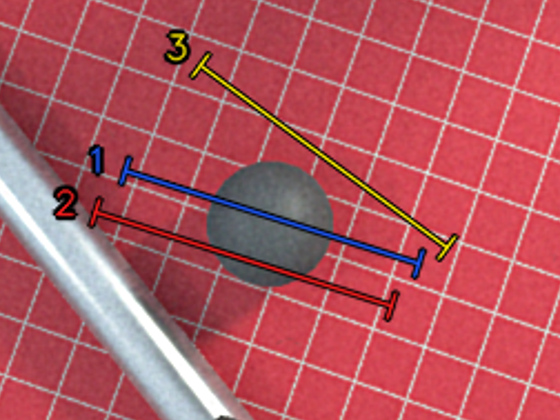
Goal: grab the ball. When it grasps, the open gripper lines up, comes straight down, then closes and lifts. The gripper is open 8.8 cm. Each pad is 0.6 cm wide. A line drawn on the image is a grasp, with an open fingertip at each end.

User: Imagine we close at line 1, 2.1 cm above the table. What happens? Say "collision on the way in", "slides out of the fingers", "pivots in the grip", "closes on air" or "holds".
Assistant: holds
